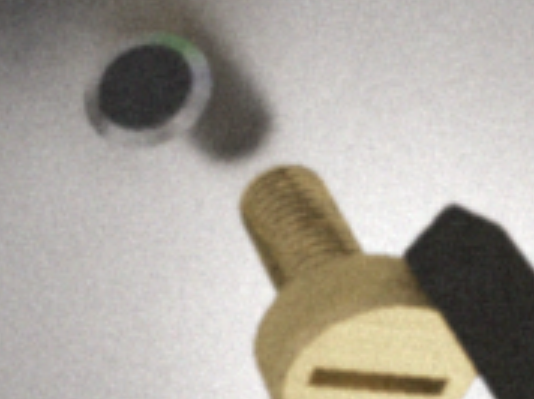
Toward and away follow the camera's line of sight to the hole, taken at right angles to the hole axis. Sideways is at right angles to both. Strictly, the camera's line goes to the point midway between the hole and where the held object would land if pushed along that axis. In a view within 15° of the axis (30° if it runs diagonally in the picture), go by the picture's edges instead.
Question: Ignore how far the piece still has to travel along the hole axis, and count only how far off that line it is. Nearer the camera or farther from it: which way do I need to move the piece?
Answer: Nearer the camera.
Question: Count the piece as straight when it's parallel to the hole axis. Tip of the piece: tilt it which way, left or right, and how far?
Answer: 2.0° to the left
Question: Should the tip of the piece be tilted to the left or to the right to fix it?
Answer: The tip should be tilted to the left.
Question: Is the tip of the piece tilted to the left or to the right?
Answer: The tip is tilted to the right.
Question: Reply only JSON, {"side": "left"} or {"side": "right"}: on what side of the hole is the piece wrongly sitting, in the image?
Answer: {"side": "right"}
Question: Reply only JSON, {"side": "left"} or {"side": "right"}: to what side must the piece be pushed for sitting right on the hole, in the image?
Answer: {"side": "left"}
